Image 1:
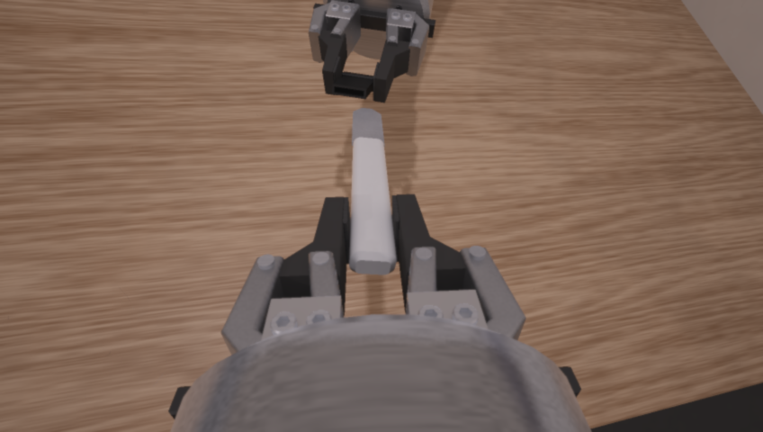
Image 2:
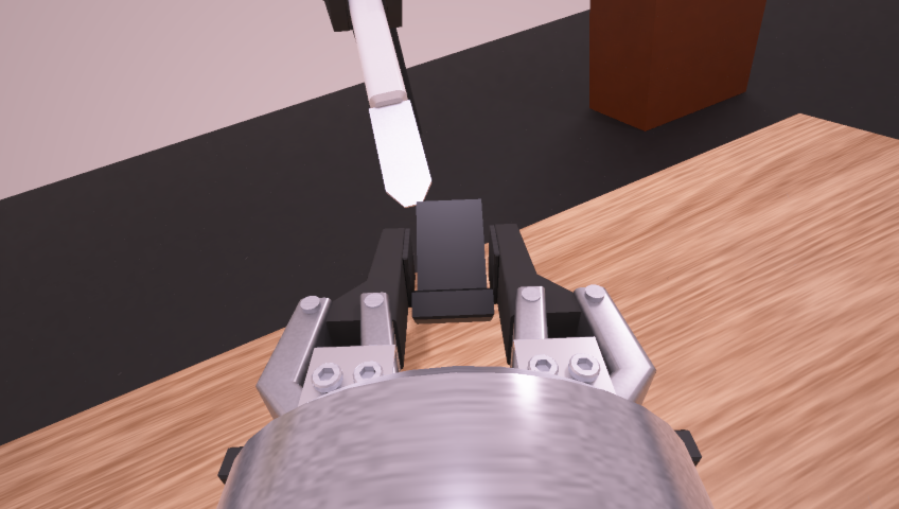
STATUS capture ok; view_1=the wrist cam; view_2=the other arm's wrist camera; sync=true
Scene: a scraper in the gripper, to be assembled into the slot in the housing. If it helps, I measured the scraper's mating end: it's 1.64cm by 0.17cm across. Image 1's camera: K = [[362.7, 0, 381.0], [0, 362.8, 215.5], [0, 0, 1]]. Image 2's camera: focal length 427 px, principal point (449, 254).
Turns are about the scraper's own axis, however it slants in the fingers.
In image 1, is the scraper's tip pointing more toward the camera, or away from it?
away

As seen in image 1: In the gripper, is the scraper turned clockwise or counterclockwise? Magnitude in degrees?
clockwise, 8°
